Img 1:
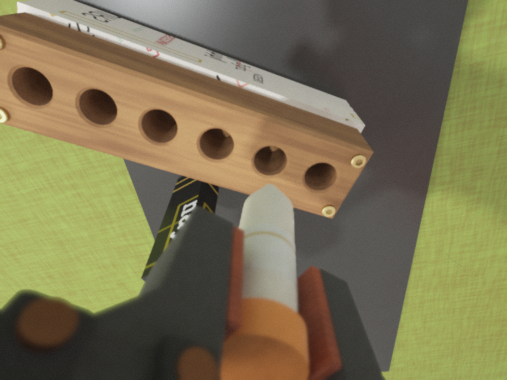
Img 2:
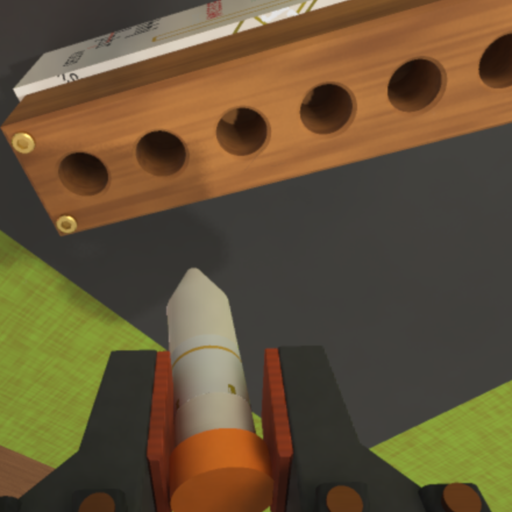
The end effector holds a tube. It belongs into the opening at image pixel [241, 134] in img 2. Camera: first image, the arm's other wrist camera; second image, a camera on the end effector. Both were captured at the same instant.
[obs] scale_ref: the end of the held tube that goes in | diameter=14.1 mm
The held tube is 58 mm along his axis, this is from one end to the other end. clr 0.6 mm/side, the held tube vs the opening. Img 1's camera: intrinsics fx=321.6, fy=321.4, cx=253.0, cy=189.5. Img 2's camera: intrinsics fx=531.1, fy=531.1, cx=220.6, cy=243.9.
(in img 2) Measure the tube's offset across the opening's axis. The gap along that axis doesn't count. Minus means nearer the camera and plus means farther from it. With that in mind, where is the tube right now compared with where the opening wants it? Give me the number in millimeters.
+16.8 mm

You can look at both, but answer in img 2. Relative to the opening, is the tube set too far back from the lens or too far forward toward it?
Too far back from the lens, 16.8 mm.

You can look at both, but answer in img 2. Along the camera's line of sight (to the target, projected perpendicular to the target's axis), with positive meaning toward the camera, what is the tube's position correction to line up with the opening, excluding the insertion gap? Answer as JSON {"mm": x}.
{"mm": 16.8}

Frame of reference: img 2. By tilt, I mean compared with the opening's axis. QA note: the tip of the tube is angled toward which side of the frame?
Left

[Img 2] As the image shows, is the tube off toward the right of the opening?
No
